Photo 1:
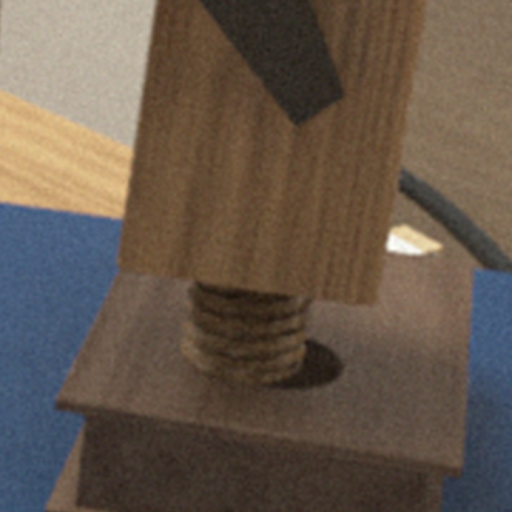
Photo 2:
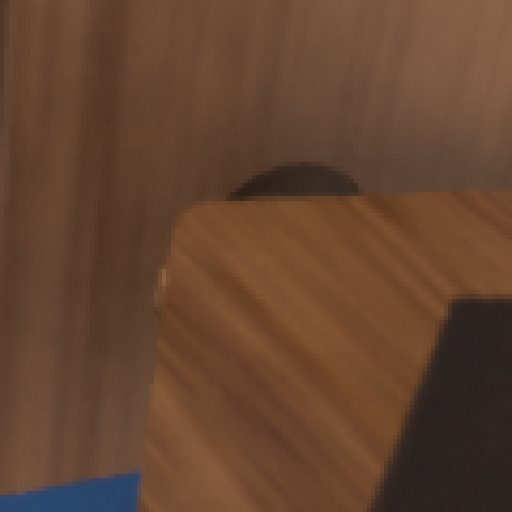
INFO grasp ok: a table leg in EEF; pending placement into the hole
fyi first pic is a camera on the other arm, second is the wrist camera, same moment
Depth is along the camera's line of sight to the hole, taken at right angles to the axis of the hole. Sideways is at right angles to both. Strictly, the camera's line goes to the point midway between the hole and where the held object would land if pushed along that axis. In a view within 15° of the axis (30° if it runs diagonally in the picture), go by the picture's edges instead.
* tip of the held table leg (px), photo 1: (240, 358)
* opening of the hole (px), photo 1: (275, 358)
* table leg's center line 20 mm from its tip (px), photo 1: (263, 210)
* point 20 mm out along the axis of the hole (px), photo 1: (299, 212)
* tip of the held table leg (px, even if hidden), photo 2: (239, 280)
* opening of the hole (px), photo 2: (285, 258)
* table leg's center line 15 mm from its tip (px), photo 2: (330, 372)
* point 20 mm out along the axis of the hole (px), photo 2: (414, 379)
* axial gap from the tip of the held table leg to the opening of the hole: 0.1 mm
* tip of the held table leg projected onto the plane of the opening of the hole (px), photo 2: (238, 279)
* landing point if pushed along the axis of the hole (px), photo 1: (240, 359)
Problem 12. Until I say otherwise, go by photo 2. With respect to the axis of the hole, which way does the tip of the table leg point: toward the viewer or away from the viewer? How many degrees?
0°
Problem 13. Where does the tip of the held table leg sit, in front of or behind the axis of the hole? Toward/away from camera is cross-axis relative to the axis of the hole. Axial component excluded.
in front
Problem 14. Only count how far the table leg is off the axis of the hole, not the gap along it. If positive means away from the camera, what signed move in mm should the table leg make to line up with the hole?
+2.0 mm
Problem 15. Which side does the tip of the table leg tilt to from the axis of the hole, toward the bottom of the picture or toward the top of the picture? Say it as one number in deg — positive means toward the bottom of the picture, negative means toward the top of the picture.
0
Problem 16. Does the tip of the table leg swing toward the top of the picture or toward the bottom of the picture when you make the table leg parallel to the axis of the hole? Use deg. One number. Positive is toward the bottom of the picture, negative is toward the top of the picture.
0
